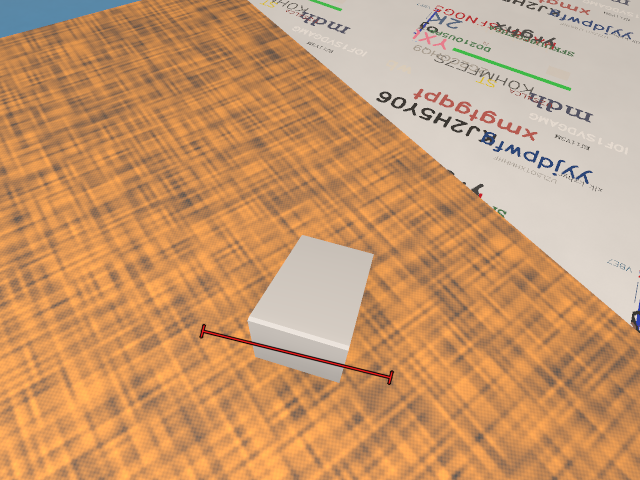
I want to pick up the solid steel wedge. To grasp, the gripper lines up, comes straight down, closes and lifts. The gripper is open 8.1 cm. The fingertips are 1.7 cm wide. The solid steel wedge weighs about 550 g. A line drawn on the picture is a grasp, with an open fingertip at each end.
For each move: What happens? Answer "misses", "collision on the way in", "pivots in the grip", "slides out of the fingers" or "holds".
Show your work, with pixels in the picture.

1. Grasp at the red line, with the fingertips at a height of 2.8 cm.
Open fingertips: (202, 331) and (390, 377)
Way in: clear.
The fingers overlap it by 1.4 cm from their tips.
Width at the pads: 4.1 cm
Once gripped, the pads press on it head-on.
Weight: about 550 g
Center of mass: (313, 308), 2.5 cm horizontally from the middle of where it's gripped
The pads can hold that.
Answer: holds
